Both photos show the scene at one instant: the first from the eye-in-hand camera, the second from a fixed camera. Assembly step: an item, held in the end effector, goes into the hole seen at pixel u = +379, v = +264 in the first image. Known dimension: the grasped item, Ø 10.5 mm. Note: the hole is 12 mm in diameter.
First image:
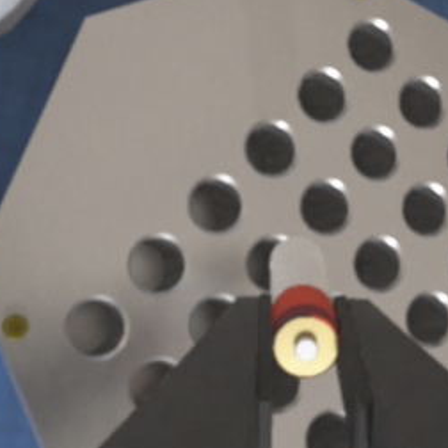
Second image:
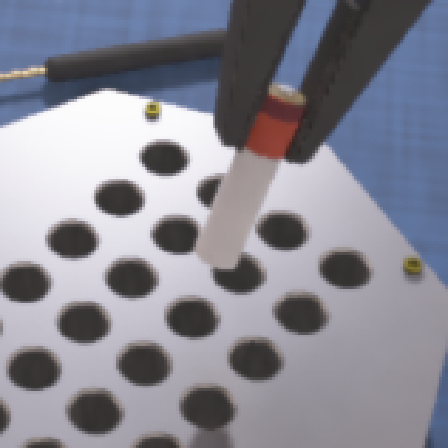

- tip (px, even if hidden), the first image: (296, 260)
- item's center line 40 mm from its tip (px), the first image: (304, 336)
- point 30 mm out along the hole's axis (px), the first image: (446, 256)
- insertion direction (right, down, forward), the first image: [-0.34, 0.10, 0.93]
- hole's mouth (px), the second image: (83, 322)
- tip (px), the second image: (214, 258)
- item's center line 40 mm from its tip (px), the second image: (278, 108)
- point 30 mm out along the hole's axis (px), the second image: (90, 242)
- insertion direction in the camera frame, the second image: [0.04, 0.65, 0.76]
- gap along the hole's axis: 21.7 mm
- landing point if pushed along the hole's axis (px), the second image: (205, 315)
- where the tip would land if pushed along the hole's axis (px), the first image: (261, 266)
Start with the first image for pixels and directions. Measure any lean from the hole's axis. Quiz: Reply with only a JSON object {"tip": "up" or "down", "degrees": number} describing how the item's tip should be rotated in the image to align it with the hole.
{"tip": "down", "degrees": 17.9}
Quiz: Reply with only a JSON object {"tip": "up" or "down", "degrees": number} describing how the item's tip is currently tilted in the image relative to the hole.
{"tip": "up", "degrees": 17.9}
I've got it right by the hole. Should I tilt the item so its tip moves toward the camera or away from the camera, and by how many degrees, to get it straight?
Tip toward the camera, 22.1°
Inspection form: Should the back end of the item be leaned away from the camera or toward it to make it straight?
The back end should be leaned 22.1° away from the camera.
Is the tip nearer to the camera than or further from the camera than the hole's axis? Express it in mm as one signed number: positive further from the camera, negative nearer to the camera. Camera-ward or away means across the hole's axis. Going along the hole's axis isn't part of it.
-29.5
